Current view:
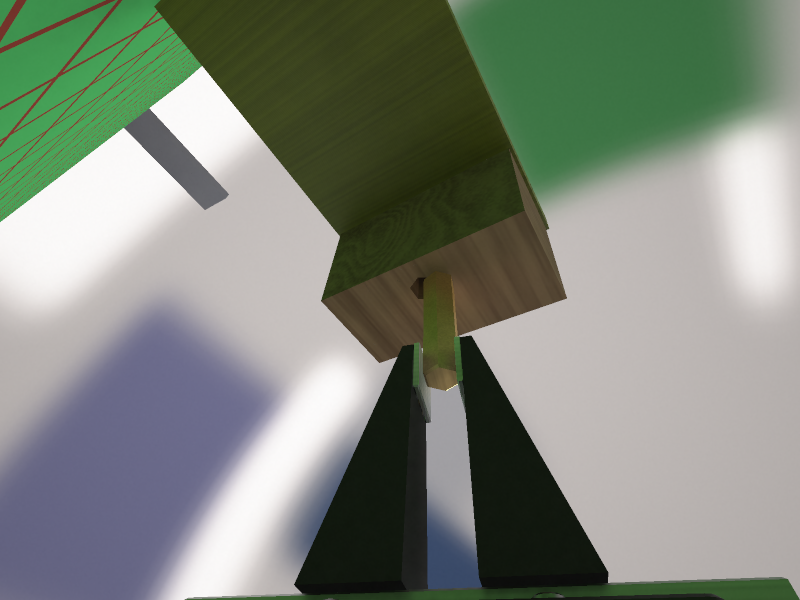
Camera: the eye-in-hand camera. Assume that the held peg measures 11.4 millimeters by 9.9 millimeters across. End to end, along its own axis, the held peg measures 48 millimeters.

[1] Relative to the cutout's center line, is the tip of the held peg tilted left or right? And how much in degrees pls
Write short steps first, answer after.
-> Tip at (438, 282)
30 mm back along its center line: (440, 337)
If it were straight, that would be at (438, 343)
The difference has a component of 2.4 px right
At about 3.21 px/mm, that's 2.4 / 3.21 = 0.7 mm
Its tail end leans asin(0.7 / 30) = 1° that way, so its tip points left
Answer: Left, 1°

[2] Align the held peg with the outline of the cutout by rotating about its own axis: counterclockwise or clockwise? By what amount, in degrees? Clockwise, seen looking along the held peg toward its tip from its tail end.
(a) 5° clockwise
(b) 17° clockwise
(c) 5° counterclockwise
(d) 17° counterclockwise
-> d

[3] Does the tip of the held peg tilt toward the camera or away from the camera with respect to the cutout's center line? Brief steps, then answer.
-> Tip at (438, 282)
30 mm back along its center line: (440, 337)
If it were straight, that would be at (438, 343)
The difference has a component of 5.8 px toward the camera
At about 2.17 px/mm, that's 5.8 / 2.17 = 2.7 mm
Its tail end leans asin(2.7 / 30) = 5° that way, so its tip points away from the camera
Answer: Away

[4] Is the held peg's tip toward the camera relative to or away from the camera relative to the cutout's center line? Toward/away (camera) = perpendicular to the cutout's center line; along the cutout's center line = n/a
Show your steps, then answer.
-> Tip at (438, 282), cutout at (426, 288)
Gap along the axis ≈ 1.4 mm
Pushed straight in, it lands at (438, 280)
Its miss has a component of 8.7 px toward the camera
Scale that way ≈ 2.07 px/mm
Offset = 8.7 / 2.07 = 4.2 mm
Answer: Toward
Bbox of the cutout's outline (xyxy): [410, 277, 441, 299]
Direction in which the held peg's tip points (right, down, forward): [0.07, -0.61, 0.79]
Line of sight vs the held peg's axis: 35°
